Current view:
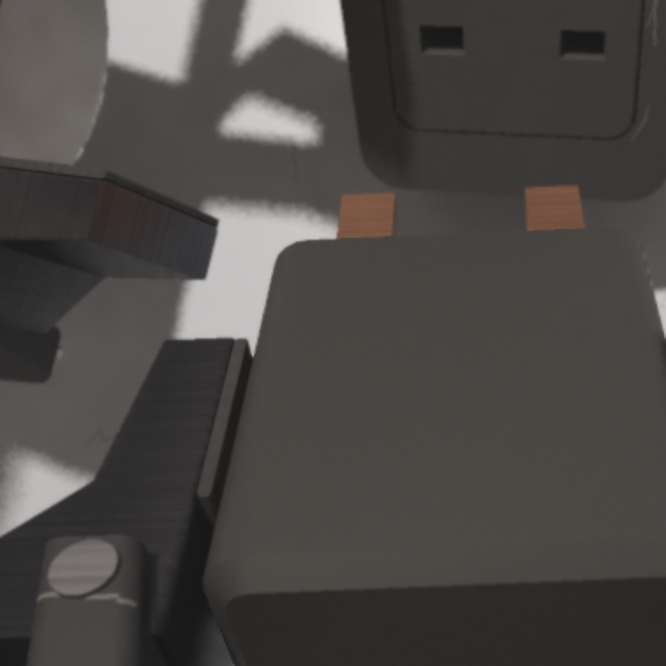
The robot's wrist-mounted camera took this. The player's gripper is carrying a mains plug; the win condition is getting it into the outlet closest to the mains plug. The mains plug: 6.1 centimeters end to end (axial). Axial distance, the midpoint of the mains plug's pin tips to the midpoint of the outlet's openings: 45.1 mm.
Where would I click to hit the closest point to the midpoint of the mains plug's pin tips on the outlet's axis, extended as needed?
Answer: (460, 200)

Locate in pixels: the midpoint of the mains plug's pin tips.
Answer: (460, 202)

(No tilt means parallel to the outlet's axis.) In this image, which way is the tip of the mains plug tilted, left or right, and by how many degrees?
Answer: Left, 10 degrees

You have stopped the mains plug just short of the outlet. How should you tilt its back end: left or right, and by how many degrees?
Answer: Left, 10°

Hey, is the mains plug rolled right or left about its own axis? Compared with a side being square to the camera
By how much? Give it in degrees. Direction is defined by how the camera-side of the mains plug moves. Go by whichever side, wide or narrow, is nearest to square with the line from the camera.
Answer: 2 degrees left

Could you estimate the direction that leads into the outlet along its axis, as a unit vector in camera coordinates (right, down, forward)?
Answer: [0.15, -0.68, 0.72]

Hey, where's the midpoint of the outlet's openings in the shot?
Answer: (511, 42)

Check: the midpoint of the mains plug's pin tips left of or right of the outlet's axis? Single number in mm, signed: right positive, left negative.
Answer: 0

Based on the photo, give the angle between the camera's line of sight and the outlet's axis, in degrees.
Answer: 25

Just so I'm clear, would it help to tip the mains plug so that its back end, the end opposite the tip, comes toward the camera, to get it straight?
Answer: No

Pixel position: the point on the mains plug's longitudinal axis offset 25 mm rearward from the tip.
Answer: (462, 335)

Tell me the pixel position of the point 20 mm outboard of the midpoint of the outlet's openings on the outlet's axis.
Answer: (491, 103)

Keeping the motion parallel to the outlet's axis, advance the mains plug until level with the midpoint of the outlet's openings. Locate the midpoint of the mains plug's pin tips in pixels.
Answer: (511, 44)
